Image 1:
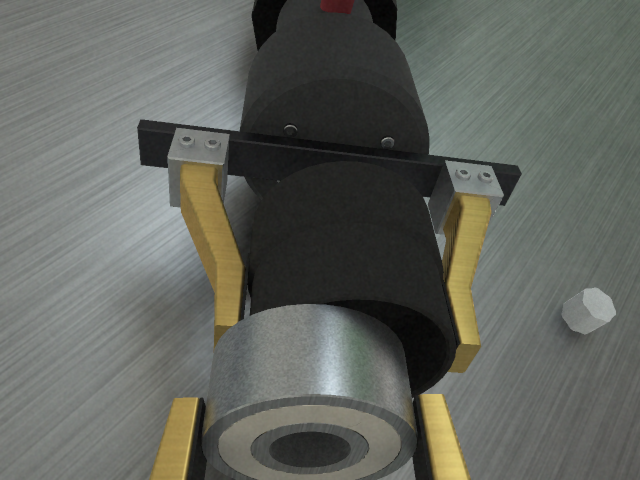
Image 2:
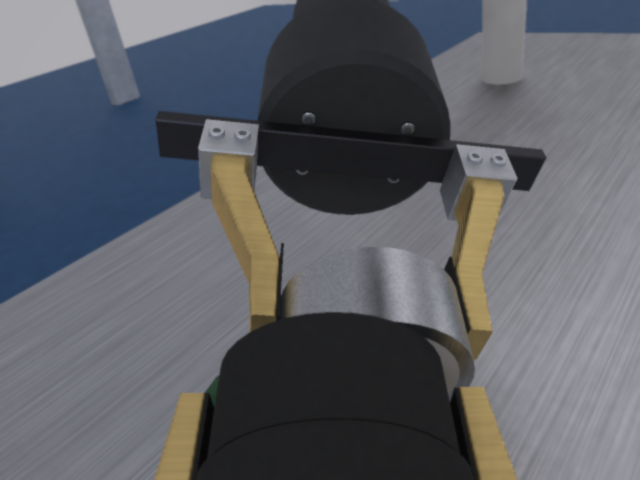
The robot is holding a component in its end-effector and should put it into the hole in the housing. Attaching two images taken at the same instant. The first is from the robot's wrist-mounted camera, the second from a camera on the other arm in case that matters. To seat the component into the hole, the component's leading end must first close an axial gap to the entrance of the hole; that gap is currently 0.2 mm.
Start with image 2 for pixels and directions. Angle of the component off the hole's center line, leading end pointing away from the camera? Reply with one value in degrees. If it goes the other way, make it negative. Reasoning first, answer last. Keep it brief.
Leading end at (374, 380)
20 mm back along its center line: (367, 310)
If it were straight, that would be at (367, 310)
The difference has a component of 0.0 px away from the camera
At about 2.39 px/mm, that's 0.0 / 2.39 = 0.0 mm
Its rear end leans asin(0.0 / 20) = 0° that way
Answer: 0
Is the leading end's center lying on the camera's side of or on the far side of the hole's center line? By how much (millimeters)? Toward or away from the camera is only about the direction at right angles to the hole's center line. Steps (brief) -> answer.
Image 2: leading end at (374, 380), hole at (331, 378)
Image 1: leading end at (309, 364), hole at (351, 362)
Let g be the gap along the axis, d the offset away from image 2's camera, and s the offset to the right in image 2
s ≈ 9.8 mm
In image 2 it looks -0.7 mm out along the axis: 0.86 g - 0.51 d + 0.02 s = -0.7
In image 1 it looks -0.2 mm out along the axis: 0.84 g + 0.52 d - 0.15 s = -0.2
Solving: g = 0.2 mm, d = 2.1 mm
Answer: Far side, 2.1 mm
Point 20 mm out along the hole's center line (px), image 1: (357, 443)
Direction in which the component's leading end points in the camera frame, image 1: [-0.02, -0.70, 0.72]
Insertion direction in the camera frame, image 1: [-0.02, -0.70, 0.72]
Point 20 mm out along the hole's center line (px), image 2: (329, 307)
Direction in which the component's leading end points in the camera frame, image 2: [0.01, 0.70, -0.71]
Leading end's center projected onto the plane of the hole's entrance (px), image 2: (374, 381)
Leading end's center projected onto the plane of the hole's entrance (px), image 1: (309, 363)
